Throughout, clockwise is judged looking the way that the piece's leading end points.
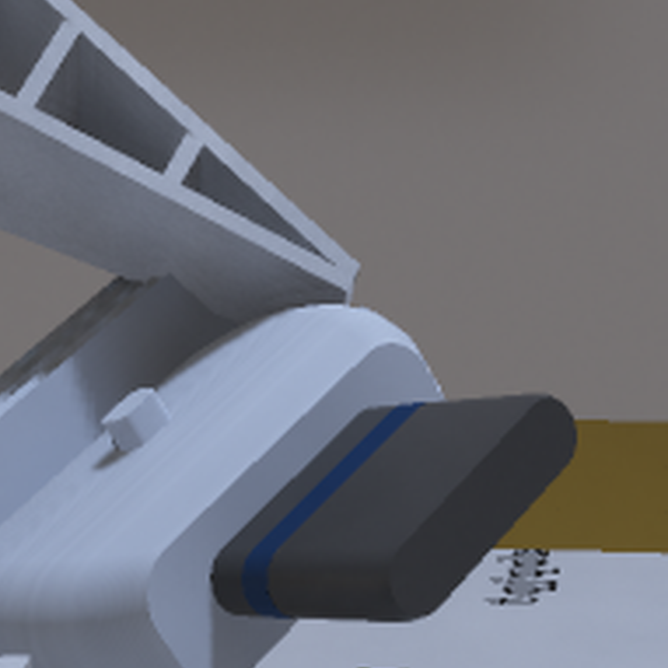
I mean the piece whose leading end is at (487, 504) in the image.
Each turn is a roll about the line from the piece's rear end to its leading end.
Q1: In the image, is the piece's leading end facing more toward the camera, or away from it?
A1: toward

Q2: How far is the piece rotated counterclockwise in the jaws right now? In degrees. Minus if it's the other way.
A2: 18

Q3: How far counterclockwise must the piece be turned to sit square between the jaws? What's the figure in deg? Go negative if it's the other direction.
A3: -18
